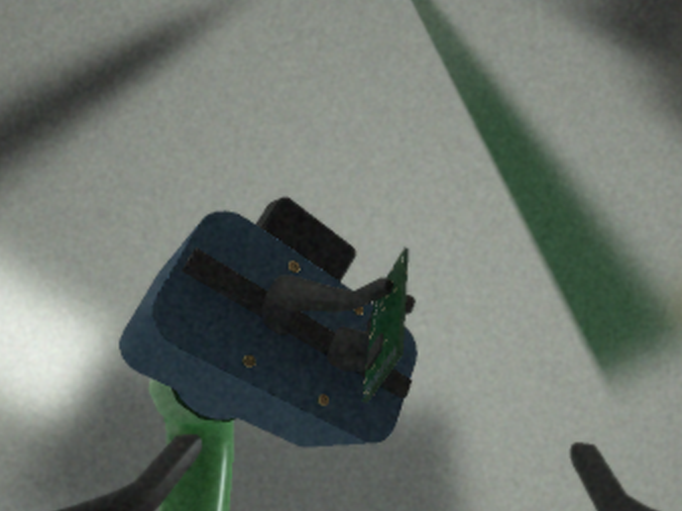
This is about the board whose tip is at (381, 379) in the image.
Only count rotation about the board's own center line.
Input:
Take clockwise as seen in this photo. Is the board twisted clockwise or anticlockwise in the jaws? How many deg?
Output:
Anticlockwise, 16.2 degrees

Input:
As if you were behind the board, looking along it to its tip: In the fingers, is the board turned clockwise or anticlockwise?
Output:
Clockwise

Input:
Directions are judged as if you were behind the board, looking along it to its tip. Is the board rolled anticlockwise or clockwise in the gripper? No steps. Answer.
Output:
Clockwise

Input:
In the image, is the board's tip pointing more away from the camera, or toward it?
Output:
Toward

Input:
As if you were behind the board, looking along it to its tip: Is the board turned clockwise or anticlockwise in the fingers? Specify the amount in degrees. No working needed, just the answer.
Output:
Clockwise, 16.2 degrees
